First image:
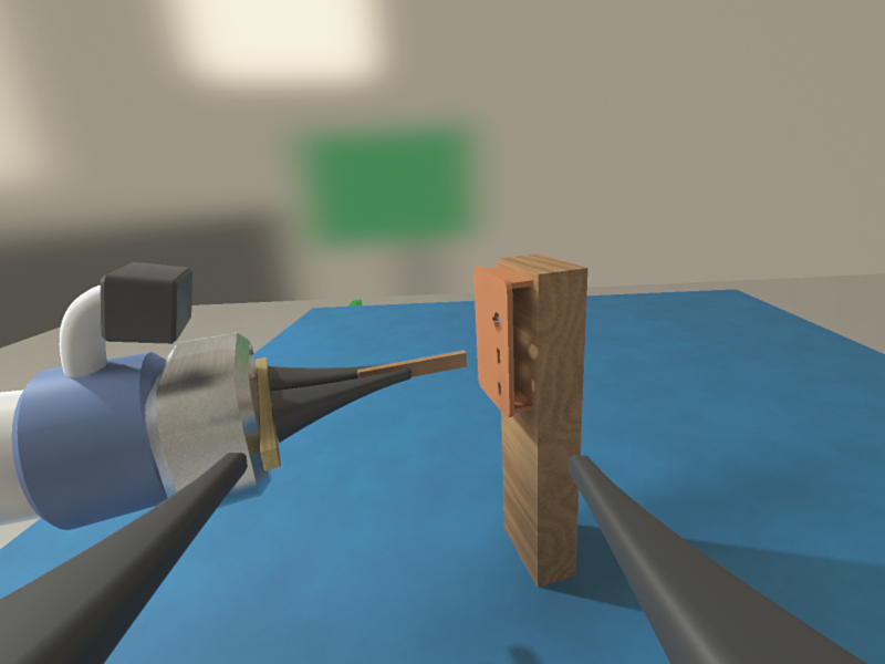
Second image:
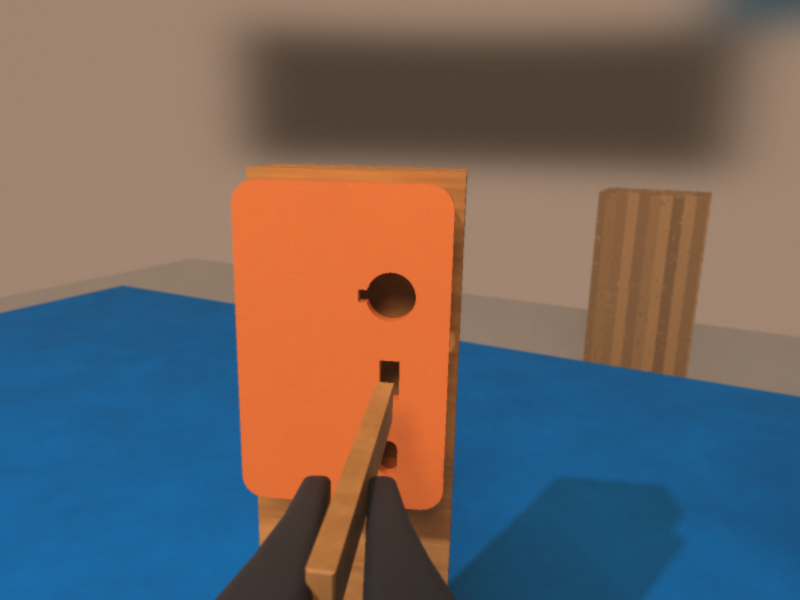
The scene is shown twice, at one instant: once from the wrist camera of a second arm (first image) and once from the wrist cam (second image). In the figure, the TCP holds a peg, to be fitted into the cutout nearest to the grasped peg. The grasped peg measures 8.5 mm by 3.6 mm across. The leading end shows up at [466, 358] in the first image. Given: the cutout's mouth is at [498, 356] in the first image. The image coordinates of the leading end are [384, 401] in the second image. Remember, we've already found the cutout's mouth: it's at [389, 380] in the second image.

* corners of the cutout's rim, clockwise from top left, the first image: [496, 347], [500, 350], [500, 366], [497, 363]
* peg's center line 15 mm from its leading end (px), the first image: [439, 363]
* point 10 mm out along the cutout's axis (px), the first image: [481, 359]
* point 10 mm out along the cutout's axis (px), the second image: [383, 396]
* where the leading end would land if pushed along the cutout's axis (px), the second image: [395, 368]
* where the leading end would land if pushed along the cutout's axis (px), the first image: [499, 352]
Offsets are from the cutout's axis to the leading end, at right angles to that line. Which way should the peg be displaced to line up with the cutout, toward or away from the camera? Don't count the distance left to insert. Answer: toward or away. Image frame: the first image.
away
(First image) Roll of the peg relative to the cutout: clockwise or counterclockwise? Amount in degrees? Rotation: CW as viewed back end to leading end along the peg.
1° clockwise
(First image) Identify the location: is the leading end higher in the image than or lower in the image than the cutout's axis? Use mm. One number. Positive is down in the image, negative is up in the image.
-2.2
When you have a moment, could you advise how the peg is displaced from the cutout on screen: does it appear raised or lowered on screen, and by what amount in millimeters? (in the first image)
Raised, 2.2 mm
